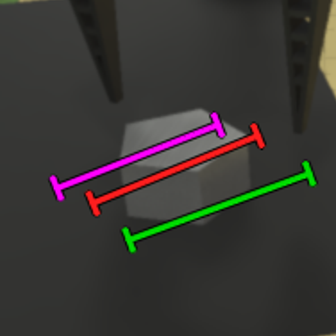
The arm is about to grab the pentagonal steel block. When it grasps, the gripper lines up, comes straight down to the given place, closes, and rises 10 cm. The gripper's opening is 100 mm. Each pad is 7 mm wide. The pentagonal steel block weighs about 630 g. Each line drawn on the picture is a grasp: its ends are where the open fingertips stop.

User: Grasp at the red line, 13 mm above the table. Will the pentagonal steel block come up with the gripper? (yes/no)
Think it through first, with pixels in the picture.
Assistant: Open fingertips: (92, 203) and (257, 135)
Way in: clear.
The fingers overlap it by 17 mm from their tips.
Width at the pads: 60 mm
Once gripped, the pads press on it head-on.
Weight: about 630 g
Center of mass: (181, 166), 5 mm horizontally from the middle of where it's gripped
The pads can hold that.
Answer: yes
